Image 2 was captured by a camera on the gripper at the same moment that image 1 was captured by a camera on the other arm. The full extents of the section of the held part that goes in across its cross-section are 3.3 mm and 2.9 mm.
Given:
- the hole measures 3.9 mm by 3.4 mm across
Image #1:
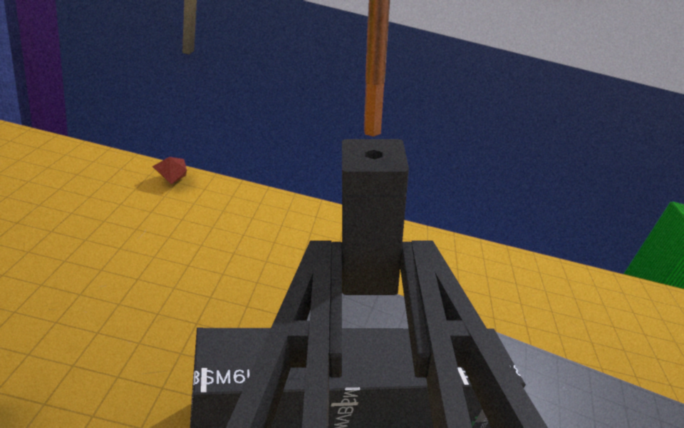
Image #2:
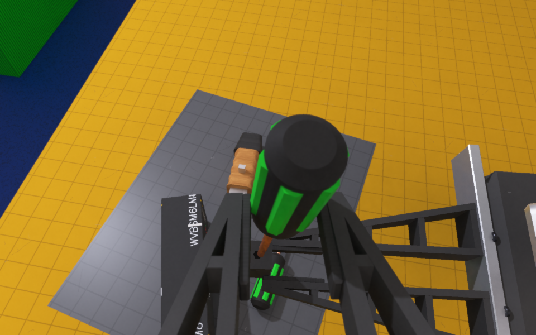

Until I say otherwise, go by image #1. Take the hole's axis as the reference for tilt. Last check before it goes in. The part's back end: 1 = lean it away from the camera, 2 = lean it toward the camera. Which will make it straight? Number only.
1
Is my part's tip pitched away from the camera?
Yes.
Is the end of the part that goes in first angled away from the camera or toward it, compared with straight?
away
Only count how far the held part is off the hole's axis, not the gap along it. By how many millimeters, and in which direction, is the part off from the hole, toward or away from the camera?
1 mm toward the camera
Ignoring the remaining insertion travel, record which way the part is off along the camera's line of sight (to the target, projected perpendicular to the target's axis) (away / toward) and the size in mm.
Toward, 1 mm
